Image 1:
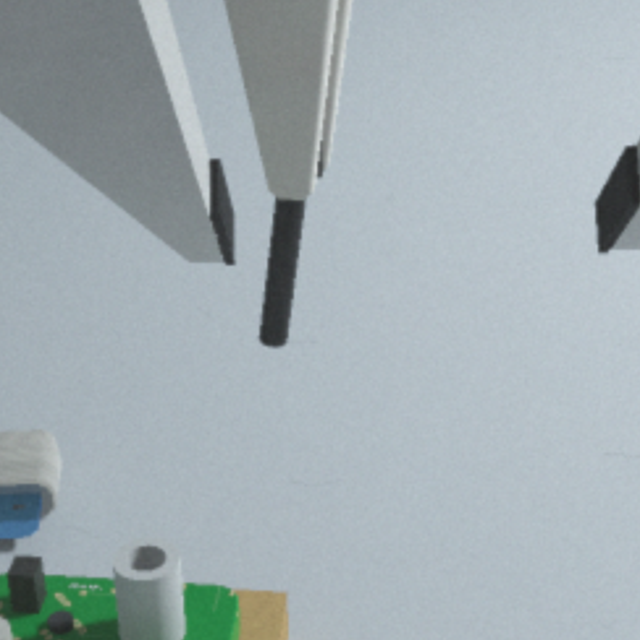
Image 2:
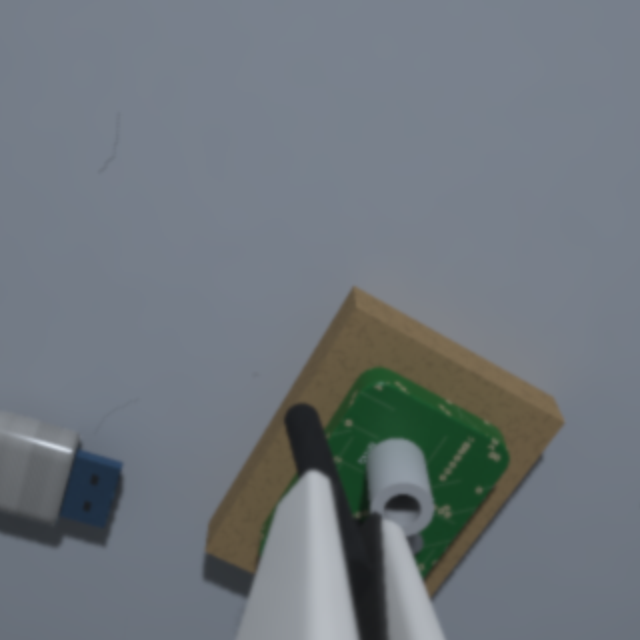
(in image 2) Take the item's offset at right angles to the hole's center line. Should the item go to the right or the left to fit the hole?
It should go to the right.
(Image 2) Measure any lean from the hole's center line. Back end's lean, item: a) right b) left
a
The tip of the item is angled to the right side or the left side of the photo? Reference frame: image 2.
It is angled to the left side.
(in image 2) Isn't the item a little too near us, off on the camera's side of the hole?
Yes
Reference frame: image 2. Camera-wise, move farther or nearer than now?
Farther
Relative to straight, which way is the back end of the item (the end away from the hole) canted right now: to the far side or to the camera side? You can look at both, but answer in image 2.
Camera side
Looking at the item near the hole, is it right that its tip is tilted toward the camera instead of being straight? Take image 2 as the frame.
No
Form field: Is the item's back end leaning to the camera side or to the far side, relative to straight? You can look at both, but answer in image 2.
The back end leans 4° to the camera side.
